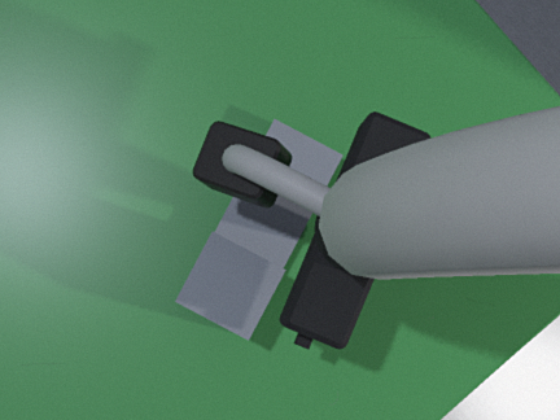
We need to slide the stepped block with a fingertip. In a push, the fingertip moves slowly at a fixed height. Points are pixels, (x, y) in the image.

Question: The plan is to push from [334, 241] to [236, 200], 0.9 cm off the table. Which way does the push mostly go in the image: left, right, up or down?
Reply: left

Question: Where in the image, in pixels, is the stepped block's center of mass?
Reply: [245, 256]

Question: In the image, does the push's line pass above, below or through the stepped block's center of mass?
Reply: Above it

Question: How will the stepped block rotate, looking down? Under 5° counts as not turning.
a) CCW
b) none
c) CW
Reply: a
